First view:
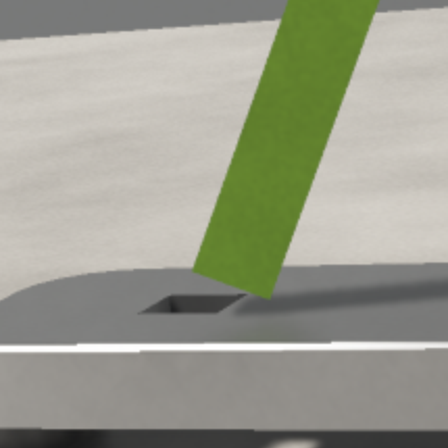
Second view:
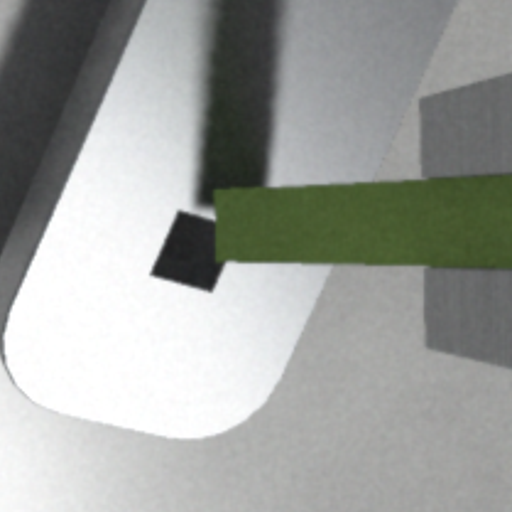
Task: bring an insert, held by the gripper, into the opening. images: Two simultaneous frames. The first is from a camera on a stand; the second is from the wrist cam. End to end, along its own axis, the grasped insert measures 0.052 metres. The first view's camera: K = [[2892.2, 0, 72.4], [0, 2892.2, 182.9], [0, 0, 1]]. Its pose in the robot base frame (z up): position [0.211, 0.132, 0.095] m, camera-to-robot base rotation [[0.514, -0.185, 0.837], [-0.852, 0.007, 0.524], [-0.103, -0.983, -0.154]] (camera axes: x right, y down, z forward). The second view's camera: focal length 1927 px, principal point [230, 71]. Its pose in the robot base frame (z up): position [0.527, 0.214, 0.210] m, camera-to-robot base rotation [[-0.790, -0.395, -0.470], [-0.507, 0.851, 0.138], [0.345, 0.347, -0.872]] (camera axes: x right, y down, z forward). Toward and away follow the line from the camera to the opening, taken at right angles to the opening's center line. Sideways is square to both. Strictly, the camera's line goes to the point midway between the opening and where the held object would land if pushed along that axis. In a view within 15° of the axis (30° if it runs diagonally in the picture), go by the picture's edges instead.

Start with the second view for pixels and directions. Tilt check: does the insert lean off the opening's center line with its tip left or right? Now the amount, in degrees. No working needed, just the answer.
22° left

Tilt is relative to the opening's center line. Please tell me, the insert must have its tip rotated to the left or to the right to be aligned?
To the right.

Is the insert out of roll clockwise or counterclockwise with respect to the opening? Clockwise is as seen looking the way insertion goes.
Counterclockwise

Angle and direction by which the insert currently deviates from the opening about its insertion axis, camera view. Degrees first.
15° counterclockwise

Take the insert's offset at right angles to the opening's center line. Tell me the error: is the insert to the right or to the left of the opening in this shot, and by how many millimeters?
To the right, 5.7 millimeters

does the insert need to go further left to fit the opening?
yes

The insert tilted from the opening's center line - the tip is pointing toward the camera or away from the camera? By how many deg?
14° away

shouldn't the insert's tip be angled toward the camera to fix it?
yes
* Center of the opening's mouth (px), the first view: [192, 304]
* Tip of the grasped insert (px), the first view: [235, 272]
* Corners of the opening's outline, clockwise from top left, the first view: [137, 314], [169, 295], [247, 294], [217, 313]
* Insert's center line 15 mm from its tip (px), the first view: [291, 117]
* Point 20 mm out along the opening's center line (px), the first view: [171, 82]
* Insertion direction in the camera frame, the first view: [0.10, 0.98, 0.15]
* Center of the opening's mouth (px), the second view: [195, 251]
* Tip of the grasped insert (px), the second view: [246, 225]
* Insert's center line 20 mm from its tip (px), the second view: [353, 223]
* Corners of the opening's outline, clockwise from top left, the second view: [178, 209], [242, 228], [212, 293], [148, 275]
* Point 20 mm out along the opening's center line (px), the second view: [266, 344]
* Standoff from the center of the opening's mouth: 3.2 mm
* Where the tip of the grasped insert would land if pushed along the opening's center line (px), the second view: [235, 212]
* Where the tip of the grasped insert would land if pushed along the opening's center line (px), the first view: [238, 309]

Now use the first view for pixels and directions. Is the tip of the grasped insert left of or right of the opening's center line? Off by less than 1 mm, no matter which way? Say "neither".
Right
